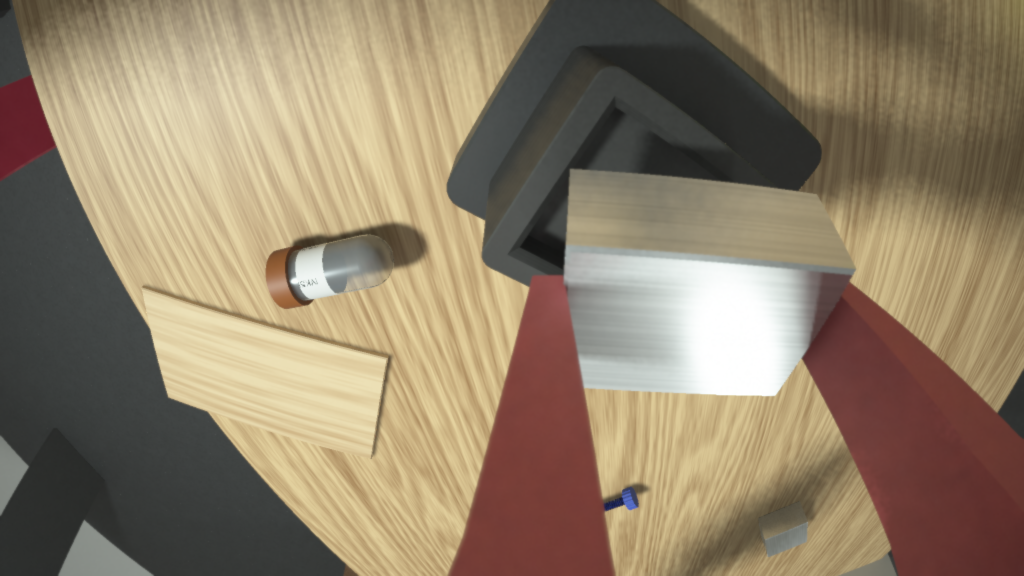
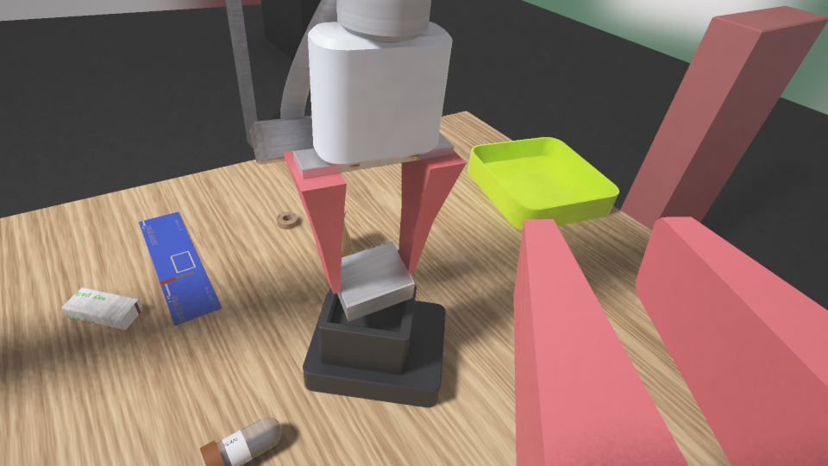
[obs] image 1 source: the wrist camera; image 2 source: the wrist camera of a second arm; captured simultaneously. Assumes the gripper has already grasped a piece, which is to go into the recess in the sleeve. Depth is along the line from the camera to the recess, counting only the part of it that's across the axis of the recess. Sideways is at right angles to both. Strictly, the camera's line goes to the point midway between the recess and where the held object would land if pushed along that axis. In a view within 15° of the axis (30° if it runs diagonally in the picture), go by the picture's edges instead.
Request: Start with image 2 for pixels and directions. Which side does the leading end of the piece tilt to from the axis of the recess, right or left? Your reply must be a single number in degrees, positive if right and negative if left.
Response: 1.8
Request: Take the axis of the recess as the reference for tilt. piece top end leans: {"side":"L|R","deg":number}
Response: {"side":"L","deg":1.8}
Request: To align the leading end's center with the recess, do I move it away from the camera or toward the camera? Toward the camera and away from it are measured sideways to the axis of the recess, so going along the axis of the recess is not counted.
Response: toward
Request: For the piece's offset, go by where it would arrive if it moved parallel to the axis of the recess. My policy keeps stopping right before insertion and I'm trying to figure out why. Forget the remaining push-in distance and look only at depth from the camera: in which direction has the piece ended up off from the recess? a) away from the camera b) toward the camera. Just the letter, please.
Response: a
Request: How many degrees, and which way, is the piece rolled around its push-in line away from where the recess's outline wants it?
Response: 31.2° counterclockwise.
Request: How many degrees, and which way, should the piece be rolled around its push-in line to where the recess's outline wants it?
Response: 31.2° clockwise.
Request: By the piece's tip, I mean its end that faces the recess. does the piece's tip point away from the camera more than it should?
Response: yes
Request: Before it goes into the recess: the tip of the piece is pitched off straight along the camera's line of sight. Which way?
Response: Away from the lens
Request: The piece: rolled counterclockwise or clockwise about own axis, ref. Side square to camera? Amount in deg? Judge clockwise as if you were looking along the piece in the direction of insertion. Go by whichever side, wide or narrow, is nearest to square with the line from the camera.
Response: counterclockwise, 20.6 degrees
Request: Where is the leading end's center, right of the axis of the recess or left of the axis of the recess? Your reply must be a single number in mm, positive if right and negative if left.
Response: 1
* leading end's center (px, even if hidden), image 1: [681, 253]
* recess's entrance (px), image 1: [654, 236]
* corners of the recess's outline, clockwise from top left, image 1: [617, 109], [774, 224], [677, 333], [519, 251]
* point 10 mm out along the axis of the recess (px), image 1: [666, 259]
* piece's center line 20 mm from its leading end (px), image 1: [695, 332]
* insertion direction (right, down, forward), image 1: [0.00, -0.56, 0.83]
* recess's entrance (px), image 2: [369, 304]
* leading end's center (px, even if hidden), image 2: [371, 287]
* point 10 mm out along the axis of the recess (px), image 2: [370, 294]
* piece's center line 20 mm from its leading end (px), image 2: [371, 273]
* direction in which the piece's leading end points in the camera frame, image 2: [-0.07, 0.59, 0.81]
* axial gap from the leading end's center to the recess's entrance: 13 mm
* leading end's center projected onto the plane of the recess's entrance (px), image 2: [370, 300]
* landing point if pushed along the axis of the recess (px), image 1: [664, 224]
